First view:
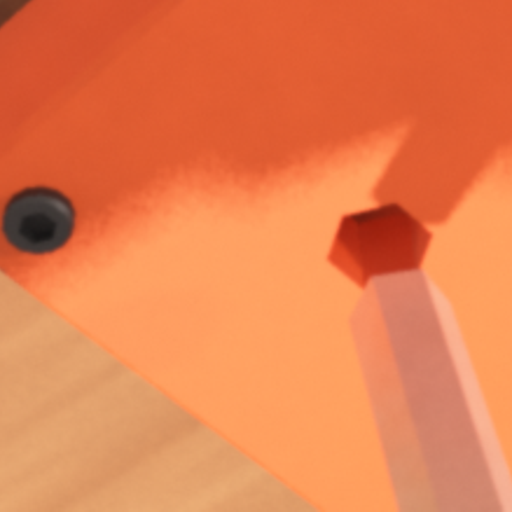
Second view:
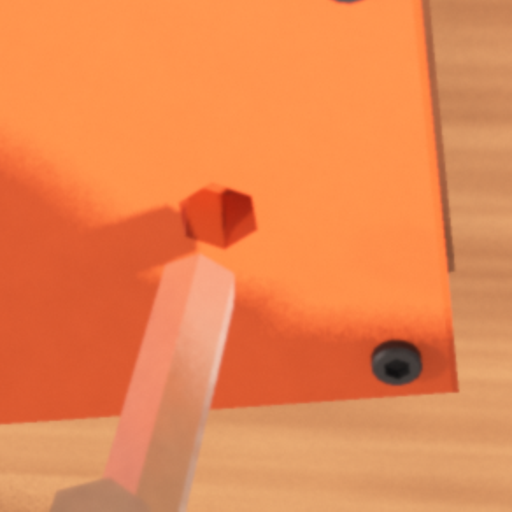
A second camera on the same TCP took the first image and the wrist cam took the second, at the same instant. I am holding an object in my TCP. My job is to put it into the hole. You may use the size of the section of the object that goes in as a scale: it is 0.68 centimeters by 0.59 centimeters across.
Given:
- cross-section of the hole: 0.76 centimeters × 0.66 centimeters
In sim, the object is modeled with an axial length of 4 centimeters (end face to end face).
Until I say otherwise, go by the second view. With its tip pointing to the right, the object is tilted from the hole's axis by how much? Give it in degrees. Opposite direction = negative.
7
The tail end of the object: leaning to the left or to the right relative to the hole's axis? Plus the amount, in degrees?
Left, 7°
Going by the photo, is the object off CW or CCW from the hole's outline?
It's off 10° CW.
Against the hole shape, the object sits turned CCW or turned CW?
CW
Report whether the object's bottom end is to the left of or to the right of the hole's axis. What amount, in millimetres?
Left, 1 mm
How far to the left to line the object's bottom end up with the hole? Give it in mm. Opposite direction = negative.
-1
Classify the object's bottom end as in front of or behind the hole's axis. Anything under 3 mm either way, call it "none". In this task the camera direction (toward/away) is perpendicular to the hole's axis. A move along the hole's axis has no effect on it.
none
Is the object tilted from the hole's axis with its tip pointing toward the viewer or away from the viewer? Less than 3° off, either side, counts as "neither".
neither
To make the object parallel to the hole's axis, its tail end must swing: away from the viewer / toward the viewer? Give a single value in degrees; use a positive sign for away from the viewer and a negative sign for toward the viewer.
-1
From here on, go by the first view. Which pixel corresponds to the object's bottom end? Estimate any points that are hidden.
[398, 308]
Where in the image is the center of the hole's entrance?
[379, 247]
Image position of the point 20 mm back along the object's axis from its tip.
[457, 501]
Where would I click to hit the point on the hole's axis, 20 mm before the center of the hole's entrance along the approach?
[399, 443]
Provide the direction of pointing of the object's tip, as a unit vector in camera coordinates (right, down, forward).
[-0.22, -0.34, 0.91]
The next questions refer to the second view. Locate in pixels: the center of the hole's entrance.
[218, 216]
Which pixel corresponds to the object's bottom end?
[200, 281]
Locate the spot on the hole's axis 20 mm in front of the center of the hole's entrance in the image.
[209, 374]
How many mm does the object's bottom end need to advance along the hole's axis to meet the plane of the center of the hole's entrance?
8 mm
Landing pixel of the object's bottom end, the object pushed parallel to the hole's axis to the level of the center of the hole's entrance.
[204, 220]
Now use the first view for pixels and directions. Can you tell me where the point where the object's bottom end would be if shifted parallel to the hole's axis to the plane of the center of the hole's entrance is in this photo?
[390, 233]
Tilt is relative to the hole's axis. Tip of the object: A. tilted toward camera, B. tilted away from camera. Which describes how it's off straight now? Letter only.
B
